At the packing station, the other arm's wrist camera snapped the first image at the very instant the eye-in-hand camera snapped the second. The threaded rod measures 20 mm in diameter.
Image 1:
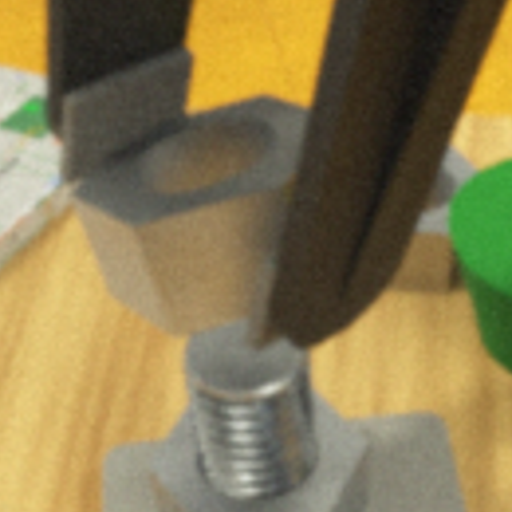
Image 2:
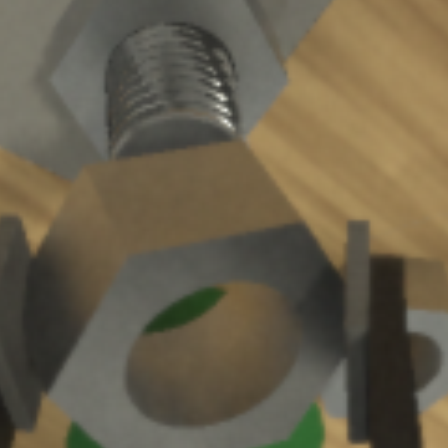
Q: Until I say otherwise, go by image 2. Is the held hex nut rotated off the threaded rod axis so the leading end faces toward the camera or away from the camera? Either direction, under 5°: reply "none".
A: none
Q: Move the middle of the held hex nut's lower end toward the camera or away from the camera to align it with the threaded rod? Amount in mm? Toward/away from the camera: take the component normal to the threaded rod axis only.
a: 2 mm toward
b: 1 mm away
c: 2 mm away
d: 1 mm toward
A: c
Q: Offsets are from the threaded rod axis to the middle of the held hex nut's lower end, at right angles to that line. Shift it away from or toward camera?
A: Away
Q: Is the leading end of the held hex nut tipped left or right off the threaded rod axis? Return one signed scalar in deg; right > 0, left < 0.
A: -15
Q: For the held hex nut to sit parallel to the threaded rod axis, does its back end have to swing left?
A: Yes
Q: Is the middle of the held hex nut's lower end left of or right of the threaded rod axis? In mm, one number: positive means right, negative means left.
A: -3
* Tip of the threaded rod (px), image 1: (245, 348)
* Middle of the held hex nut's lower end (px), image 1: (238, 261)
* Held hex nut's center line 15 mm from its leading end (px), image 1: (207, 167)
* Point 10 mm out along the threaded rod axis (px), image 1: (239, 299)
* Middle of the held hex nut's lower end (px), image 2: (164, 266)
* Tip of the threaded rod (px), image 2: (179, 174)
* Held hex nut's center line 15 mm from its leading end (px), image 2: (209, 346)
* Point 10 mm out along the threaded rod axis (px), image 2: (185, 221)
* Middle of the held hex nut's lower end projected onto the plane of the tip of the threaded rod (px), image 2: (156, 167)
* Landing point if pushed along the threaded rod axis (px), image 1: (250, 363)
